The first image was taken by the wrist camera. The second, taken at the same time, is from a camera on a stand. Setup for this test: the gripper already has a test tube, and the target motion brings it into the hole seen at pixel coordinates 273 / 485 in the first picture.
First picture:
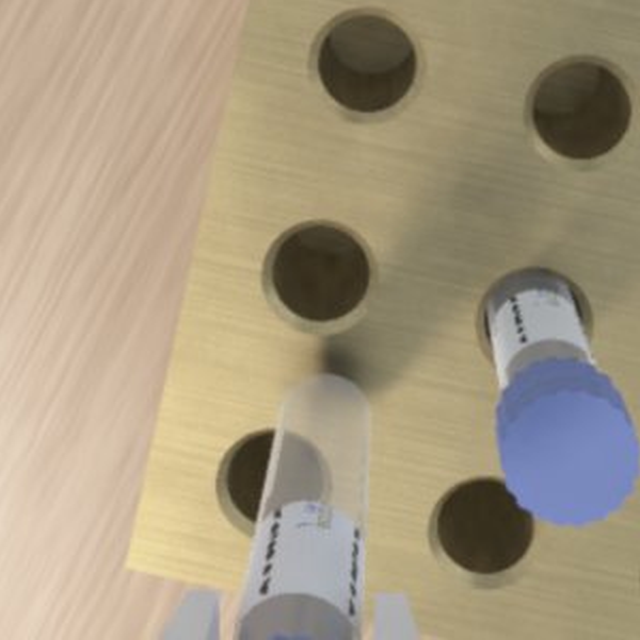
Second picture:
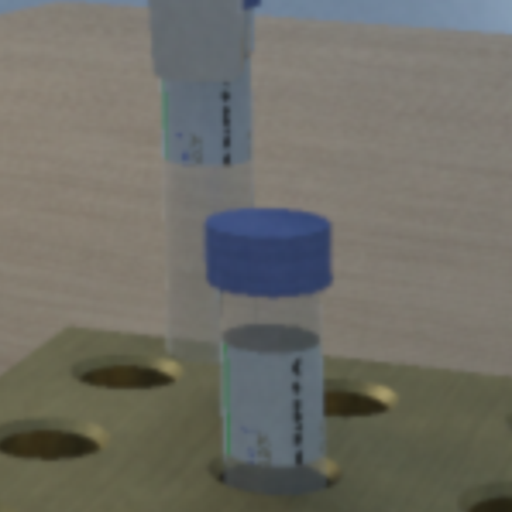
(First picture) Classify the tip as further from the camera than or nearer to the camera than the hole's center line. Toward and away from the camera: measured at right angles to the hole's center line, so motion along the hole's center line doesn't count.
nearer
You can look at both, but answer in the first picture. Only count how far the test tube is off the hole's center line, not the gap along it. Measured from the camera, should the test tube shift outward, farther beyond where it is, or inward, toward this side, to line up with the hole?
Outward
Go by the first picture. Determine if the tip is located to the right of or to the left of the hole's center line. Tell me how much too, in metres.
right, 0.008 m
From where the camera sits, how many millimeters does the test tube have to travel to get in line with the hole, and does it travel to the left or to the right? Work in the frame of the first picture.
8 mm, to the left
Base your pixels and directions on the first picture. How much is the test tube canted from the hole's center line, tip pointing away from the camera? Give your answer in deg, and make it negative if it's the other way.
0
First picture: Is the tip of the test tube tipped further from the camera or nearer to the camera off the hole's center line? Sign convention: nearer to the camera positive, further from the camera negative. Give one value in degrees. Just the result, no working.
0
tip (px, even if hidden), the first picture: (326, 416)
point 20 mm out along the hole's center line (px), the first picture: (261, 551)
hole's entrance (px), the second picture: (126, 371)
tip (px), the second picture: (212, 355)
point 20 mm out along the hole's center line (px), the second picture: (123, 278)
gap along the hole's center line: 0.008 m
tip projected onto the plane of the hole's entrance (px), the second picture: (213, 393)
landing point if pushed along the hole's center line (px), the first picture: (328, 395)
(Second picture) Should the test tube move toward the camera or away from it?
away
